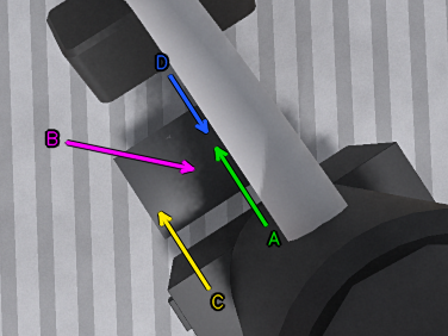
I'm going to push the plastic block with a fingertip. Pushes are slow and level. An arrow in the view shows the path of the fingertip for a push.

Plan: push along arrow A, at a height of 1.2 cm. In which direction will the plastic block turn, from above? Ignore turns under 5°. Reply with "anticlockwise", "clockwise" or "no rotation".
anticlockwise
